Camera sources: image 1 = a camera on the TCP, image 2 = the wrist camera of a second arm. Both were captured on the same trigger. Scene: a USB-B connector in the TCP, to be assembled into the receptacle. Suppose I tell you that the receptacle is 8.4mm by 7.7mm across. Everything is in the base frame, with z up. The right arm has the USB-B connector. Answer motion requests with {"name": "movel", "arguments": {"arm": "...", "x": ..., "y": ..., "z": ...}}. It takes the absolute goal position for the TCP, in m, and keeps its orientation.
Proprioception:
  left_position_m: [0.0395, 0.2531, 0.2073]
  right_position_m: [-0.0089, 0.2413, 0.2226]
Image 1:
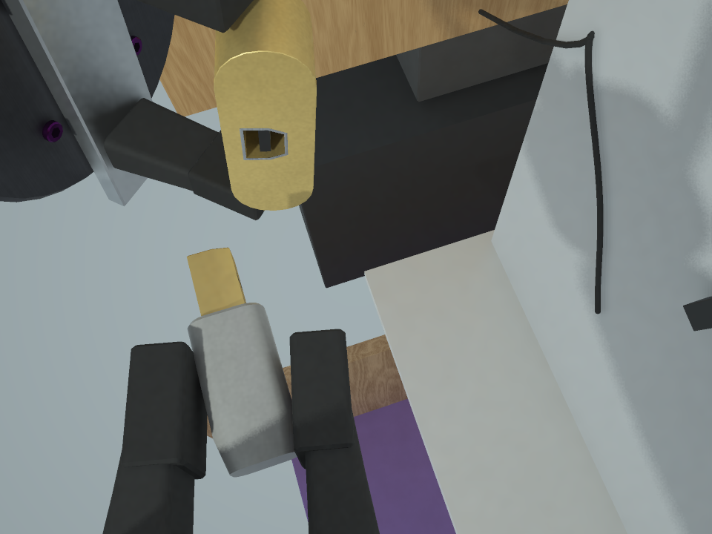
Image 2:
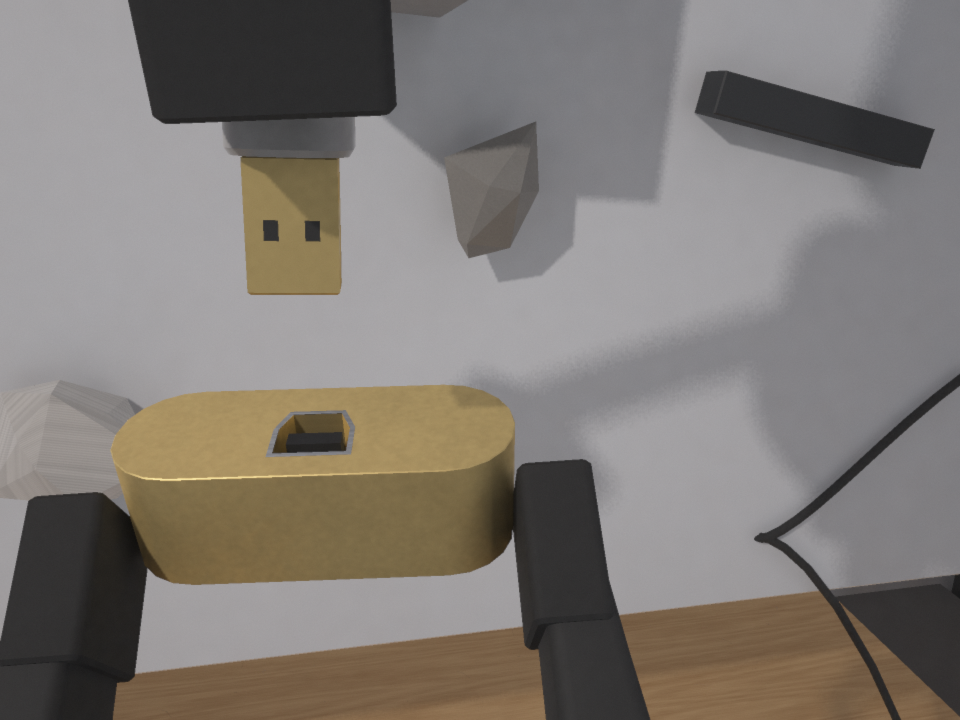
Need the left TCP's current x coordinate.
0.0395 m
